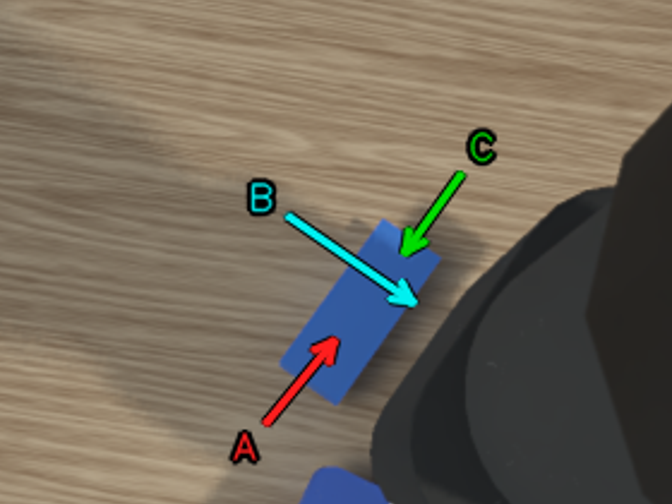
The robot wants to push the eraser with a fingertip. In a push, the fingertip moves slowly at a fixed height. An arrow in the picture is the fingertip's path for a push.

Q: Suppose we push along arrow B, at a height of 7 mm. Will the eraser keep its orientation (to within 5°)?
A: No.
